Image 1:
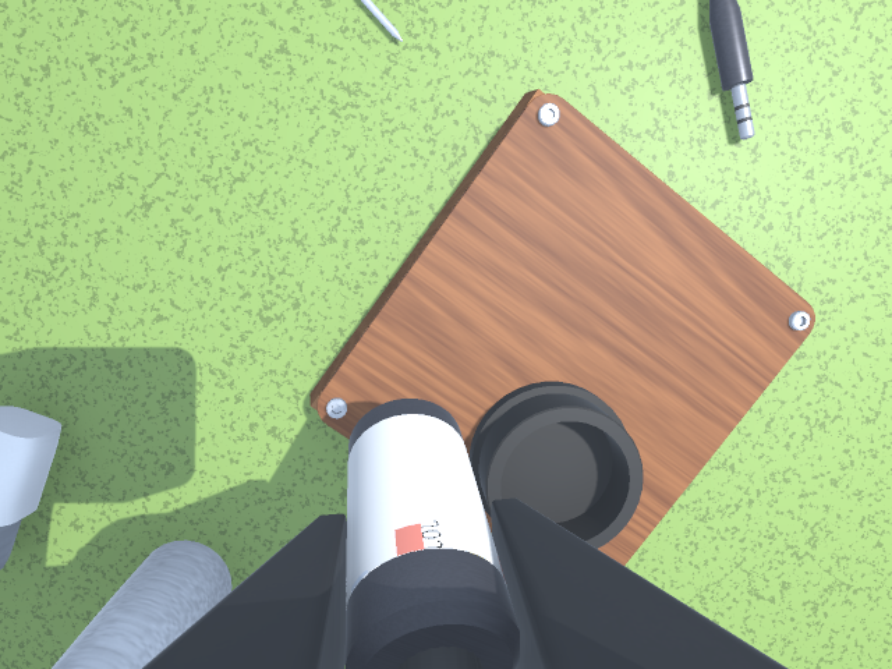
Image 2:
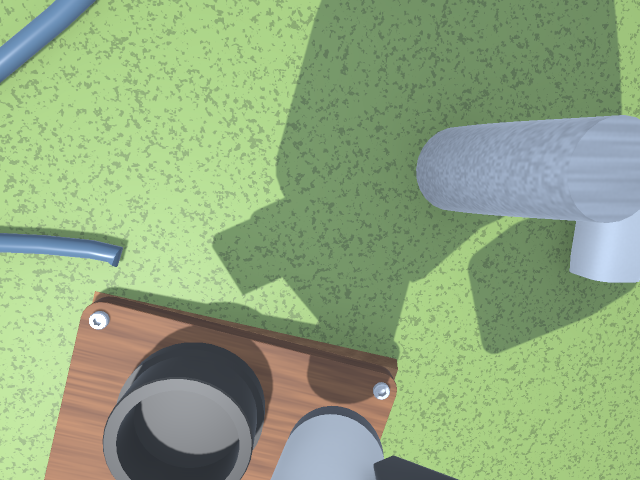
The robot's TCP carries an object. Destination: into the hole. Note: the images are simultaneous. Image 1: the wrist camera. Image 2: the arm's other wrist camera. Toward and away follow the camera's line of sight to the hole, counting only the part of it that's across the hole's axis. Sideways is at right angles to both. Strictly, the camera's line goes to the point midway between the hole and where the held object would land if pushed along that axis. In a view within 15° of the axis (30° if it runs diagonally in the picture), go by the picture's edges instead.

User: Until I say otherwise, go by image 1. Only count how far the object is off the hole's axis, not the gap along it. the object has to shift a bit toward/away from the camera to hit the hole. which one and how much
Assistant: away, 27.1 mm
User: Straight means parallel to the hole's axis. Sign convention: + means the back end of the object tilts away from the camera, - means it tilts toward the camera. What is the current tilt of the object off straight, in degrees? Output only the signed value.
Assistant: +17
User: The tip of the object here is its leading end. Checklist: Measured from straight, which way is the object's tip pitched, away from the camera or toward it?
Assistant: The tip is pitched 17° toward the camera.
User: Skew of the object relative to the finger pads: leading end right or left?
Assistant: Left
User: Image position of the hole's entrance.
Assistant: (565, 484)
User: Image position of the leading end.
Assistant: (405, 441)
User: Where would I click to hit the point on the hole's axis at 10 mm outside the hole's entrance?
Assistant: (579, 503)
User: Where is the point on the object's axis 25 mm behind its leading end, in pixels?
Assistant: (416, 523)
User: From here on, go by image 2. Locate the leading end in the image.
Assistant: (334, 452)
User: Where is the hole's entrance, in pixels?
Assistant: (178, 446)
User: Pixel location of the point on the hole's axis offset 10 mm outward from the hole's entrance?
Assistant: (165, 475)
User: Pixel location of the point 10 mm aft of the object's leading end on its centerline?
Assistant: (332, 473)
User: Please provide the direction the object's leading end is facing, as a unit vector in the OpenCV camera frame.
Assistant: [0.10, 0.09, 0.99]
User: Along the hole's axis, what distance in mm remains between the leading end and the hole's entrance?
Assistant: 4.9 mm
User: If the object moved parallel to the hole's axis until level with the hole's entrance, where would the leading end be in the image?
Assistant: (332, 440)
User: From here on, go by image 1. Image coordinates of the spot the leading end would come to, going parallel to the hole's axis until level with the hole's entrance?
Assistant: (405, 434)
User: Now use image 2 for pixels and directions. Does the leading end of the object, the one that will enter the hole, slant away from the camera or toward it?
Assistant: away
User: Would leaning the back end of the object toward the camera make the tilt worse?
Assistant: Yes
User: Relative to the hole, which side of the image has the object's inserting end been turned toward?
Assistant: Right
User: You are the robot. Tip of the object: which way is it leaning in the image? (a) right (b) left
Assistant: a
